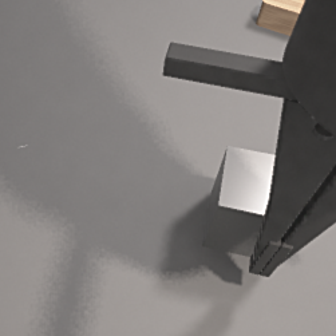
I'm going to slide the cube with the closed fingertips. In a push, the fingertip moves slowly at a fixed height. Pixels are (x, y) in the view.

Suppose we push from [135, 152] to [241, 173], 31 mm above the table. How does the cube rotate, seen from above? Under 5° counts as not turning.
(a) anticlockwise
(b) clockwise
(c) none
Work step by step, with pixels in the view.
In the view, it goes mostly right.
The center of mass is at [250, 205]. Projected to the push's height, it's at [256, 195].
The push's line passes above the center of mass.
Pushing right, above the center of mass, turns it clockwise.
Answer: b
